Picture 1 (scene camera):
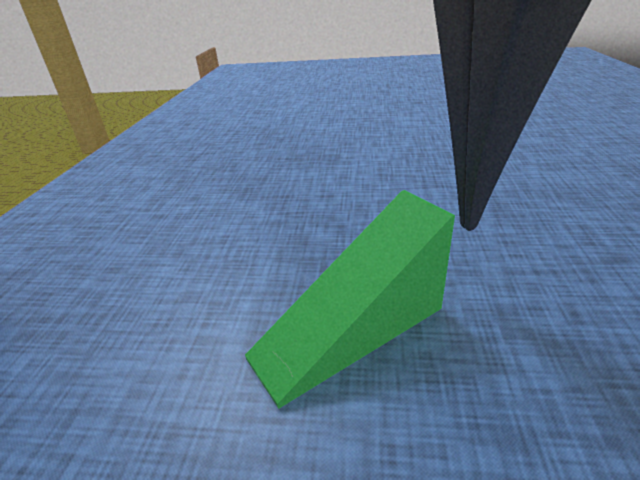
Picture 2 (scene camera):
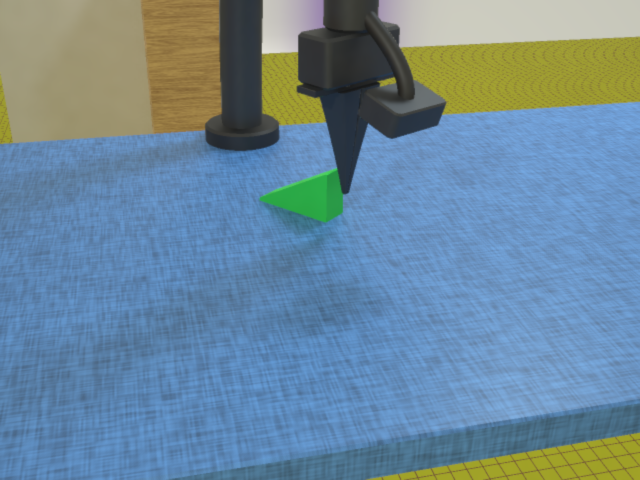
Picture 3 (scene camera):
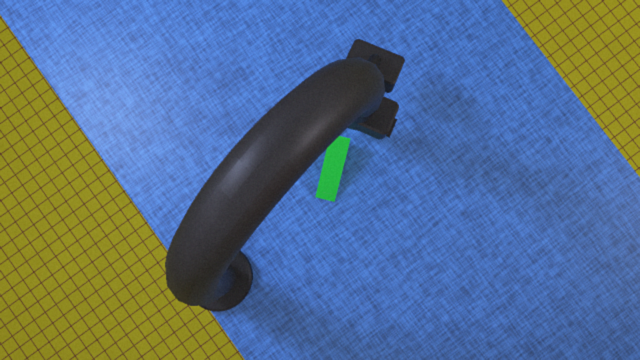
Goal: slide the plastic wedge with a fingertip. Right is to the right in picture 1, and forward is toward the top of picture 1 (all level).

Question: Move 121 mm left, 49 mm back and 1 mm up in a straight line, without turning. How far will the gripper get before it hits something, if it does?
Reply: About 13 mm
